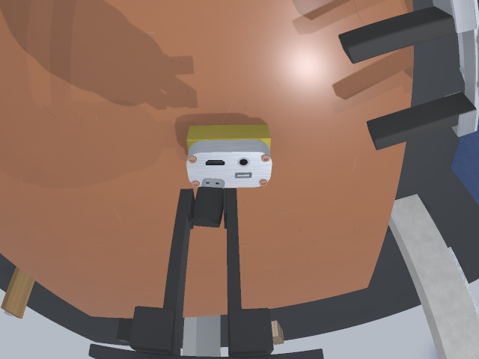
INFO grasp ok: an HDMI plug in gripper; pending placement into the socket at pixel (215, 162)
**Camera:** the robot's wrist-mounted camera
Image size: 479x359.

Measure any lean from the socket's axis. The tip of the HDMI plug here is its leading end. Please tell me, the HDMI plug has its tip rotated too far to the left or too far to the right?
Too far to the right.
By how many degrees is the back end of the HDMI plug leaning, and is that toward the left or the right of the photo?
6°, toward the left.
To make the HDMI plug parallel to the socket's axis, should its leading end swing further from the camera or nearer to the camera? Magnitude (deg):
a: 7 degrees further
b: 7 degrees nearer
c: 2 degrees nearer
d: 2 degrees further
a
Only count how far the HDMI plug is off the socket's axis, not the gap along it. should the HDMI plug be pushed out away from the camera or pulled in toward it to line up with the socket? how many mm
pushed out away from the camera, 10.0 mm
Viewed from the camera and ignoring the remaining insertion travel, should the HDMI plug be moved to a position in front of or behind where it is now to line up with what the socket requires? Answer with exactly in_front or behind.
behind
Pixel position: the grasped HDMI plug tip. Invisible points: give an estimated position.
(213, 180)
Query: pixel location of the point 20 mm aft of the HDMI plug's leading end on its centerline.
(209, 205)
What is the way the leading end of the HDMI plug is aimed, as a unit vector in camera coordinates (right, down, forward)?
[0.07, -0.74, 0.67]
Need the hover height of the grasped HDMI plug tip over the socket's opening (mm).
30.8
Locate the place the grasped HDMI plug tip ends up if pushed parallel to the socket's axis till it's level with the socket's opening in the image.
(215, 151)
